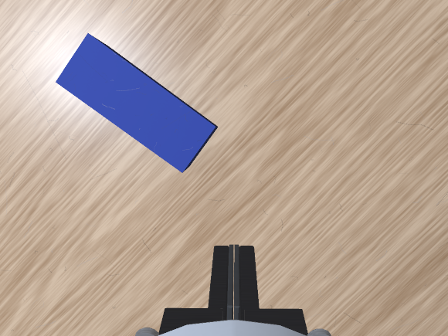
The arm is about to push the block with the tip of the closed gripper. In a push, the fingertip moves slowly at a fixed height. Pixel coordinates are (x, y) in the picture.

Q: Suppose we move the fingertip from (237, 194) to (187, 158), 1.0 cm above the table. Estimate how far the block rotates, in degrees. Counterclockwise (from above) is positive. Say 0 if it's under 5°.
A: 0
